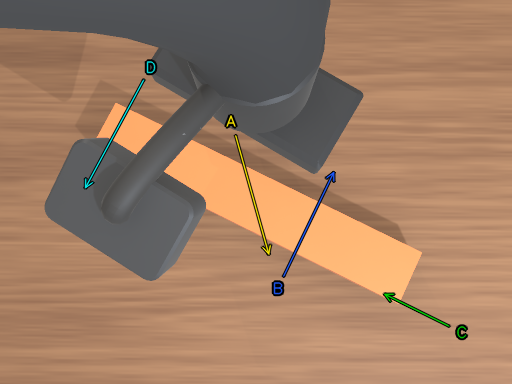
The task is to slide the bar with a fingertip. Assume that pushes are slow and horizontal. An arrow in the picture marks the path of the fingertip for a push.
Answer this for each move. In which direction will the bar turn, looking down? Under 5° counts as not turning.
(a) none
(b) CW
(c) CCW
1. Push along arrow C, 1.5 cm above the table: a
